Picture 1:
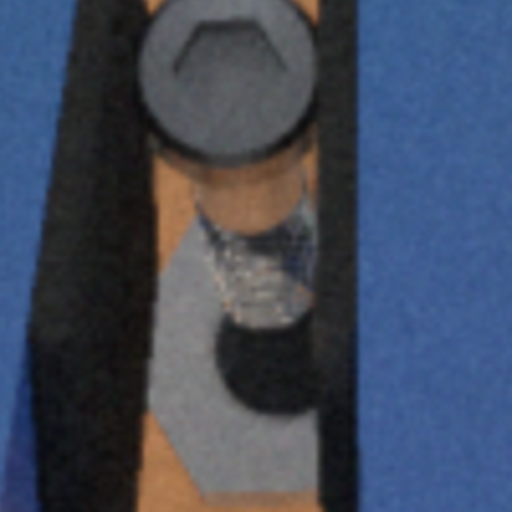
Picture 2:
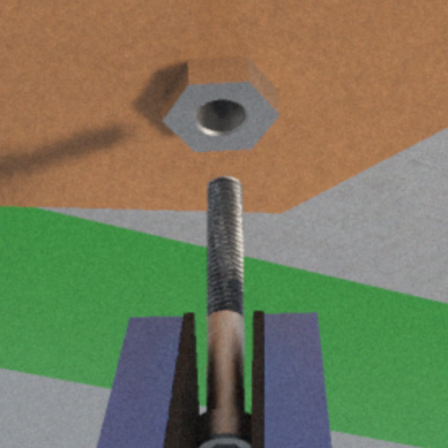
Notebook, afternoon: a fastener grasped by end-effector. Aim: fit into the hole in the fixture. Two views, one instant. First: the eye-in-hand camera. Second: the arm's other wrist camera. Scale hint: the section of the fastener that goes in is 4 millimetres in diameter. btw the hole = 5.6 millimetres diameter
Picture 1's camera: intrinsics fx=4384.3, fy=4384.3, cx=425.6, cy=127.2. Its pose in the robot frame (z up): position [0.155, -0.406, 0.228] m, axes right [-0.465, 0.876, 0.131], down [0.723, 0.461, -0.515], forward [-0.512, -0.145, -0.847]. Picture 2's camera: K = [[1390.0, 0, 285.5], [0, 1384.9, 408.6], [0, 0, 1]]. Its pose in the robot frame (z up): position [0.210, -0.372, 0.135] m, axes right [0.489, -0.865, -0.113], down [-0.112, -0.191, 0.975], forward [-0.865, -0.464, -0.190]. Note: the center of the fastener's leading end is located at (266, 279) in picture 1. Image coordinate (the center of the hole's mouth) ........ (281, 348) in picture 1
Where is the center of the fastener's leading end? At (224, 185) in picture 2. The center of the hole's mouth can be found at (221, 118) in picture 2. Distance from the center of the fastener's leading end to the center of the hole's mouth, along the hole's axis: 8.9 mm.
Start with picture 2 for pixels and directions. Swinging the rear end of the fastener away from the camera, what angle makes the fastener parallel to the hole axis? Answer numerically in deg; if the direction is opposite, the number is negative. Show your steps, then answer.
Leading end at (224, 185)
30 mm back along its center line: (225, 424)
If it were straight, that would be at (237, 423)
The difference has a component of 0.2 px away from the camera
At about 4.71 px/mm, that's 0.2 / 4.71 = 0.0 mm
Its rear end leans asin(0.0 / 30) = 0° that way
Answer: 0

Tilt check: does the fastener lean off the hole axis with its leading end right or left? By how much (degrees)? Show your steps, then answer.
Leading end at (224, 185)
30 mm back along its center line: (225, 424)
If it were straight, that would be at (237, 423)
The difference has a component of 12.0 px left
At about 10.0 px/mm, that's 12.0 / 10.0 = 1.2 mm
Its rear end leans asin(1.2 / 30) = 2° that way, so its leading end points right
Answer: Right, 2°

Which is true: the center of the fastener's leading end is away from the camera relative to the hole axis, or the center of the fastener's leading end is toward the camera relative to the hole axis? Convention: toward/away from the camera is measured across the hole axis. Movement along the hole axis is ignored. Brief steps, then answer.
Leading end at (224, 185), hole at (221, 118)
Gap along the axis ≈ 8.9 mm
Pushed straight in, it lands at (221, 124)
Its miss has a component of 6.0 px away from the camera
Scale that way ≈ 5.85 px/mm
Offset = 6.0 / 5.85 = 1.0 mm
Answer: Away

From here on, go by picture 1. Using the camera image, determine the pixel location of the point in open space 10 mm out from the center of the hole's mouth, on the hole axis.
(262, 300)

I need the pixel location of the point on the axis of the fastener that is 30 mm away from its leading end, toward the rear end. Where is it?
(232, 91)

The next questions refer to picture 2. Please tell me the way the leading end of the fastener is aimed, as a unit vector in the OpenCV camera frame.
[-0.03, -0.88, 0.48]

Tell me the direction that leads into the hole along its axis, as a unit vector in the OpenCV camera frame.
[-0.06, -0.87, 0.48]

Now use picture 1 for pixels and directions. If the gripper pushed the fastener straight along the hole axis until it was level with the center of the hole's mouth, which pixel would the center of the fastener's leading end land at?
(282, 323)
